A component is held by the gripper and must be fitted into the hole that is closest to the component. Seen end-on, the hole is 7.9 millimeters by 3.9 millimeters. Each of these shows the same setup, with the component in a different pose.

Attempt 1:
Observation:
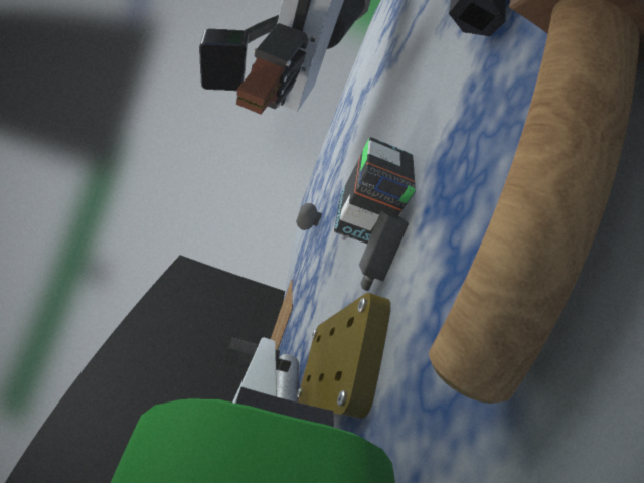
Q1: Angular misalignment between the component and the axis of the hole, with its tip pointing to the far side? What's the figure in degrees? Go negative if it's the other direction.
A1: +1
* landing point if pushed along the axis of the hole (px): (309, 372)

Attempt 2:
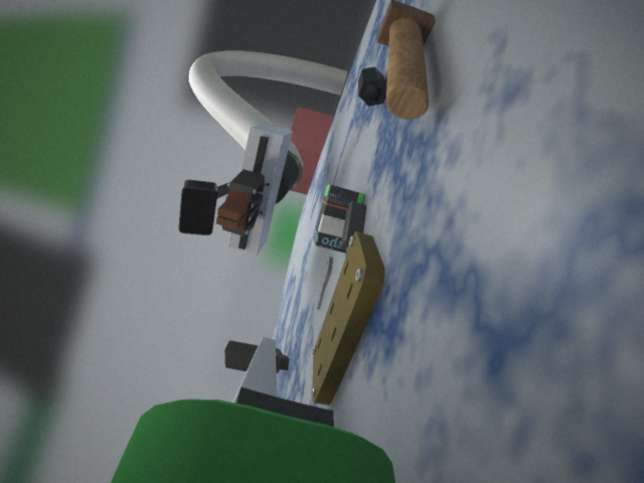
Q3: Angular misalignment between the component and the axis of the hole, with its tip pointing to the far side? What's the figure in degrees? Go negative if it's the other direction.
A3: -9
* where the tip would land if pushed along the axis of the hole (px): (320, 370)
